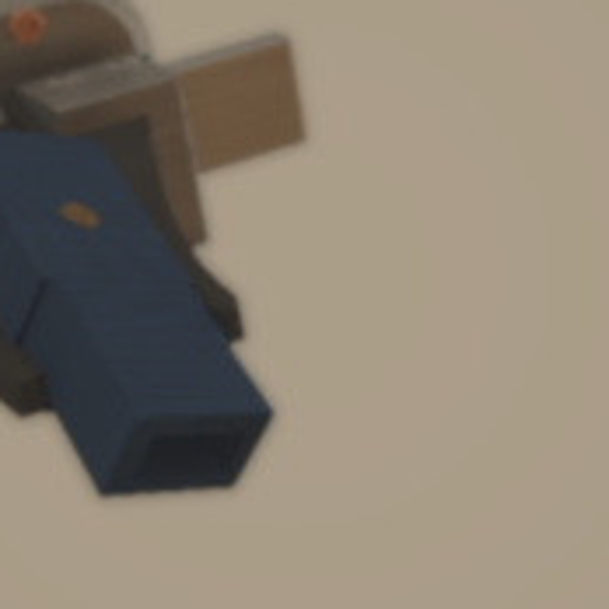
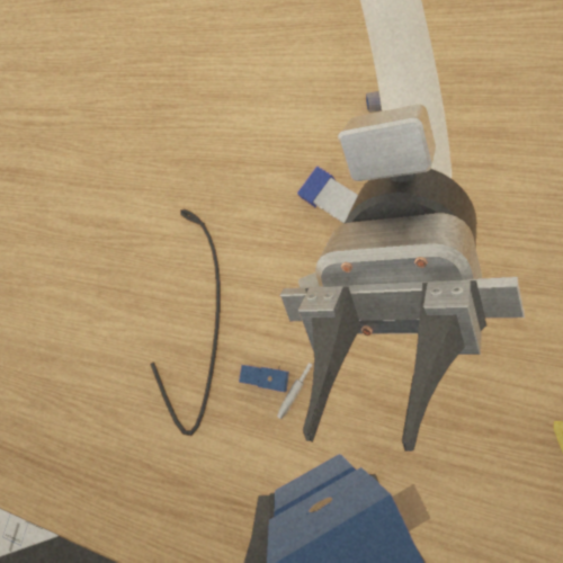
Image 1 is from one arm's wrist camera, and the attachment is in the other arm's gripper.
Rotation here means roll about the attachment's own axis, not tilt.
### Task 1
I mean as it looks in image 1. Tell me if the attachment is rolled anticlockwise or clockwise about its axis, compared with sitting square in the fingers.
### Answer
Clockwise
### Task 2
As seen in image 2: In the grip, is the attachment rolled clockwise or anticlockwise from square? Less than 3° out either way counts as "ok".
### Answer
Anticlockwise
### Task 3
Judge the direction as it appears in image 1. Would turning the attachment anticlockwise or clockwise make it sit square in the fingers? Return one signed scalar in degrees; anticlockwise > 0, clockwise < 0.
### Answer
25.4
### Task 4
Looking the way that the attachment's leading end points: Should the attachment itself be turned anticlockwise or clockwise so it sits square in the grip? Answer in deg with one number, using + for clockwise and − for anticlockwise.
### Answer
25.4
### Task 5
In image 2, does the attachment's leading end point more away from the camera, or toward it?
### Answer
Away
